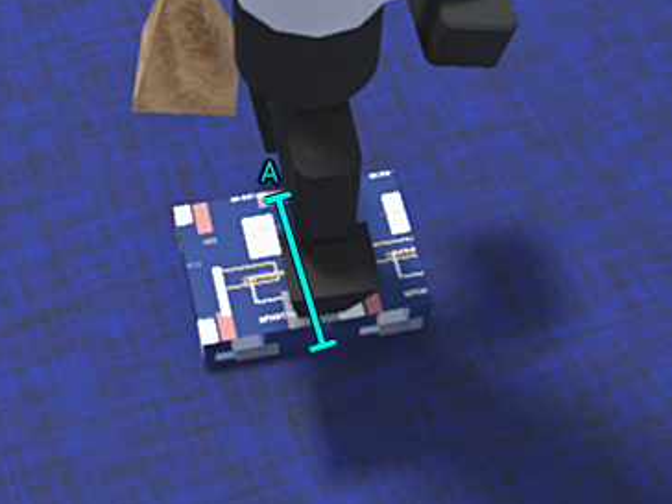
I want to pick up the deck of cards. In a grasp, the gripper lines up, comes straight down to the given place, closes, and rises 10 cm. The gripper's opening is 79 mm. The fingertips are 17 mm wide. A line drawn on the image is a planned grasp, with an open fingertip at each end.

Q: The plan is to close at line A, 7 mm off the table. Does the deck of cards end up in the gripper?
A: Yes.
